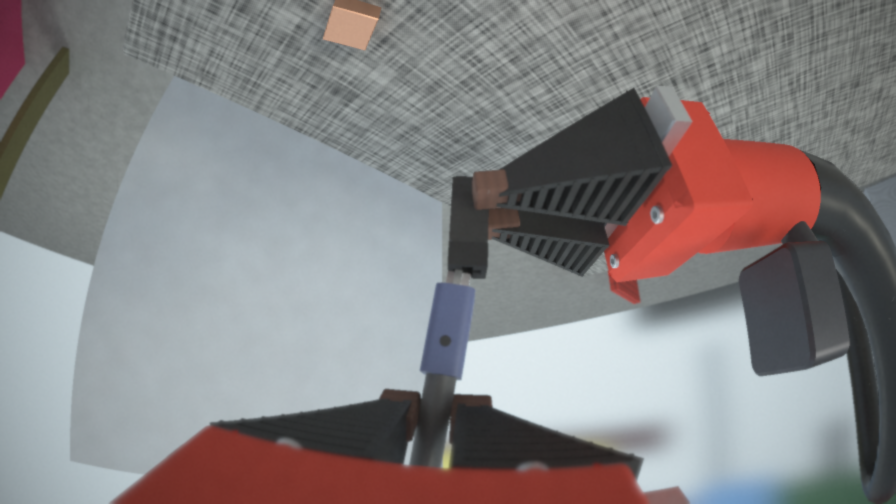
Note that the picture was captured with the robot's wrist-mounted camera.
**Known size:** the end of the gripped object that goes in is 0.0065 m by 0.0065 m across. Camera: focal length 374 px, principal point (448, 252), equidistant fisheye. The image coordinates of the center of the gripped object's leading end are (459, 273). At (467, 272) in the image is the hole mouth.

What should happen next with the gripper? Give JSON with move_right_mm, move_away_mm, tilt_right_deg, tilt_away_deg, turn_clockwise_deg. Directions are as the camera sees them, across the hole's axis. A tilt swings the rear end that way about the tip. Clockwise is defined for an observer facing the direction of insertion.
{"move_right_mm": 2.2, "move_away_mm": -0.3, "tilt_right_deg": 6, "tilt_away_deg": 0, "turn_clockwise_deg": 1}
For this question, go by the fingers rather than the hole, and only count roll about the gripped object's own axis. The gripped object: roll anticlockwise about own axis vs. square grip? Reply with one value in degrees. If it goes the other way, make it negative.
0
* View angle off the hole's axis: 70°
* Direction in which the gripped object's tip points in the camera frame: [0.17, -0.91, 0.39]
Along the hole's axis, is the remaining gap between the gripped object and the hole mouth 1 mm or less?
Yes
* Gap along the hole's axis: 0.5 mm
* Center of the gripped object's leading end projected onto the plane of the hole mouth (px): (459, 272)
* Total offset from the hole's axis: 2.3 mm
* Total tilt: 6°
